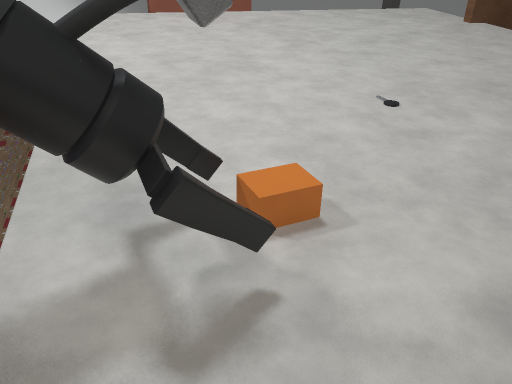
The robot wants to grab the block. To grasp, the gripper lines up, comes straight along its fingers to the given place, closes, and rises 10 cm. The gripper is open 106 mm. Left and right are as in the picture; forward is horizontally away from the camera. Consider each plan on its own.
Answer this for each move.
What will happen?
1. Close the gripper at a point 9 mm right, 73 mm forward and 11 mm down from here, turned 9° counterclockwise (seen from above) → A finger hits the block on the way in.
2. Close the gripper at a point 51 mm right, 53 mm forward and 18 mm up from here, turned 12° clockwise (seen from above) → The fingers miss it, and close on air.
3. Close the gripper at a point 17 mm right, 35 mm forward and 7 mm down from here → It's held firmly, and lifts cleanly.
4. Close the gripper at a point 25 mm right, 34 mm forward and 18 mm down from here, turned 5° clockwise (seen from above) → It's held firmly, and lifts cleanly.
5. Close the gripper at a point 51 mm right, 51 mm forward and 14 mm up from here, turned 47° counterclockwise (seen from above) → The fingers miss it, and close on air.
